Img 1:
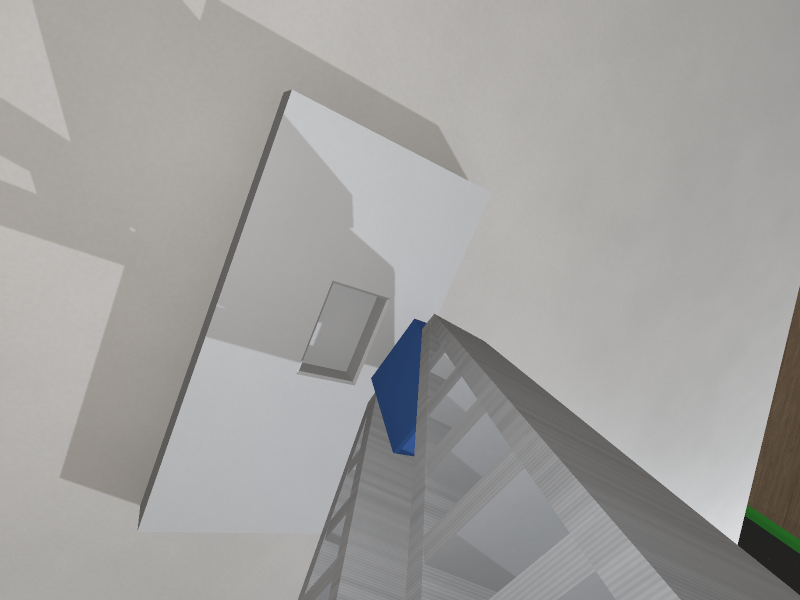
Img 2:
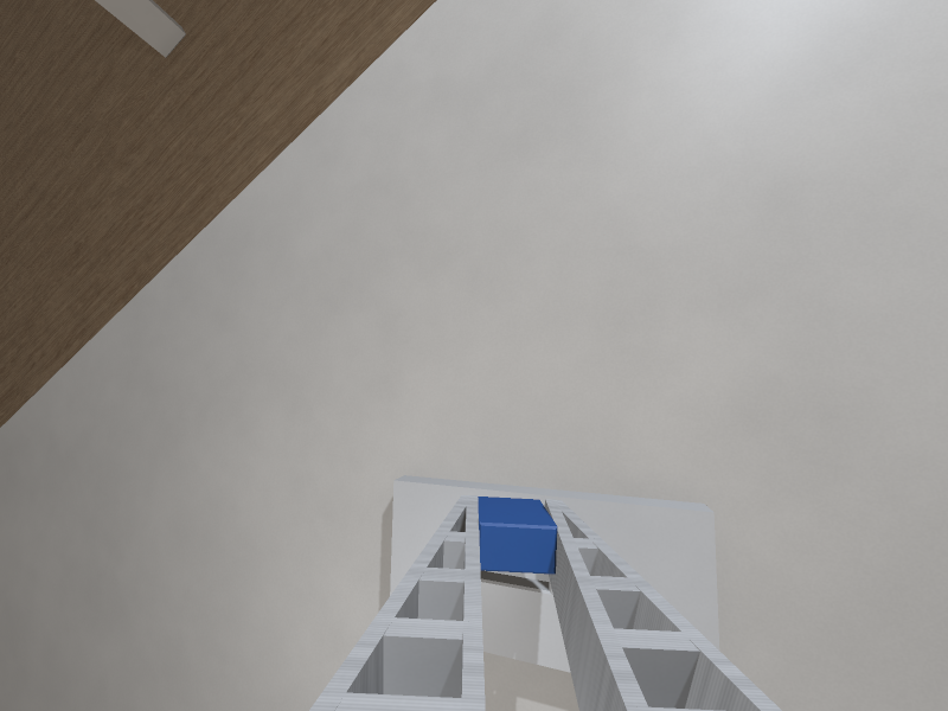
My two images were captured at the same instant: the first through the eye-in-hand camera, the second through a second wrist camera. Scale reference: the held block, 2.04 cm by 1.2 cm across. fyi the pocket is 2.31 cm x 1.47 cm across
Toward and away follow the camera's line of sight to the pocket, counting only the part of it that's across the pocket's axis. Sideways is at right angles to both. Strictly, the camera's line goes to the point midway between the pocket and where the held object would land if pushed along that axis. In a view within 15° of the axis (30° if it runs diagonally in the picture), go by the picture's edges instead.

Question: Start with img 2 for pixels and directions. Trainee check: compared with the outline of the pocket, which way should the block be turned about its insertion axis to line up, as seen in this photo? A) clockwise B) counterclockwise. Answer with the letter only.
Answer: B
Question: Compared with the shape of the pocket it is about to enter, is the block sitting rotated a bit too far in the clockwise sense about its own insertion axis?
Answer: Yes
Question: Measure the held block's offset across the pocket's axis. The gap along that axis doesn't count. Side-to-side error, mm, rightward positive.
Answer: -8 mm
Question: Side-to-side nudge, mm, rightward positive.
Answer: 8 mm
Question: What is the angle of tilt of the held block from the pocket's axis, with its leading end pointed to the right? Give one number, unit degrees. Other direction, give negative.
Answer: -16
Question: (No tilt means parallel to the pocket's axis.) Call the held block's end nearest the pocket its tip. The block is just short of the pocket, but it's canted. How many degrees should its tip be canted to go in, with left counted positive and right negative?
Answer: -16°
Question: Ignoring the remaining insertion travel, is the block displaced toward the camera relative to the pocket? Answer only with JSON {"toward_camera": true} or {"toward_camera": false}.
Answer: {"toward_camera": true}
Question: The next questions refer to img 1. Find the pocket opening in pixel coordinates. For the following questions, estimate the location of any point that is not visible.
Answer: (344, 335)
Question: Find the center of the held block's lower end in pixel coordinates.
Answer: (410, 353)
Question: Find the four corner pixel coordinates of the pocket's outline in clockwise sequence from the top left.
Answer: (334, 283), (387, 300), (353, 382), (299, 372)
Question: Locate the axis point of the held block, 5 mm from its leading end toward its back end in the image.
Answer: (416, 367)
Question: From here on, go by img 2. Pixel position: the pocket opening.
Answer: (513, 562)
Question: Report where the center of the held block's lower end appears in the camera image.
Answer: (507, 516)
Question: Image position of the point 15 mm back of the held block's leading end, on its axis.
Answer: (513, 535)
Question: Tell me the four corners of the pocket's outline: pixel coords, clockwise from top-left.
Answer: (480, 535), (549, 544), (549, 592), (480, 579)
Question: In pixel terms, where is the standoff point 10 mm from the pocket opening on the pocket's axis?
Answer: (507, 577)
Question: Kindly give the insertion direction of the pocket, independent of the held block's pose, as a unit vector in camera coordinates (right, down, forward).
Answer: [0.30, 0.08, 0.95]
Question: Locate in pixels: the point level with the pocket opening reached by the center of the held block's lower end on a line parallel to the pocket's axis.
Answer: (510, 511)
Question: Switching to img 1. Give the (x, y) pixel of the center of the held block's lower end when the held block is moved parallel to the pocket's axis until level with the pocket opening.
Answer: (402, 345)
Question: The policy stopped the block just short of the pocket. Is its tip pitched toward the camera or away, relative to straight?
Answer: Its tip is pitched toward the camera.
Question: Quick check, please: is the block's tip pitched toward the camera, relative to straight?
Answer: Yes
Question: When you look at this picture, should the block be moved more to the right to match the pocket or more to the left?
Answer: left
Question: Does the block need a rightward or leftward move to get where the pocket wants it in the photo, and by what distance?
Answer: Leftward, 9 mm
